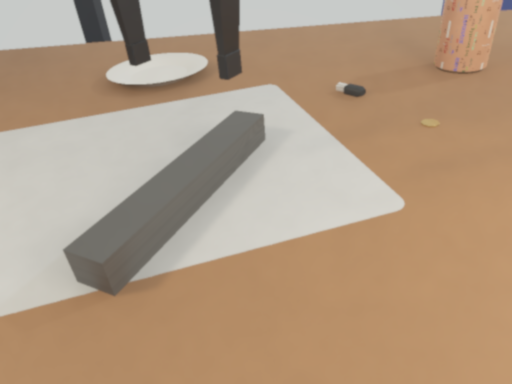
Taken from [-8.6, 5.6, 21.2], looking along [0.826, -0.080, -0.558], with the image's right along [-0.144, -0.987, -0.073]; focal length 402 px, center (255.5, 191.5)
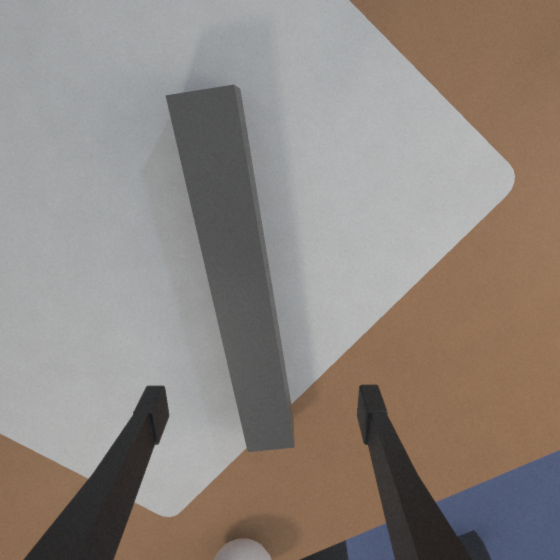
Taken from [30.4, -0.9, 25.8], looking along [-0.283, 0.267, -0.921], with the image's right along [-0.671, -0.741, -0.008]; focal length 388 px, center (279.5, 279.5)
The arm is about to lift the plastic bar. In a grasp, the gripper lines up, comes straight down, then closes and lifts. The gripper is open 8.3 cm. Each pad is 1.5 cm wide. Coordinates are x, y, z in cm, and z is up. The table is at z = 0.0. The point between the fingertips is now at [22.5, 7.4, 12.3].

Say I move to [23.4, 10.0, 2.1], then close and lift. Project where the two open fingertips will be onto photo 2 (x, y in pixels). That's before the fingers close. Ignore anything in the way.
[173, 313] and [293, 312]

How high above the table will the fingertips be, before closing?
2.1 cm

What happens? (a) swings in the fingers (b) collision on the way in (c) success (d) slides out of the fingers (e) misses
c
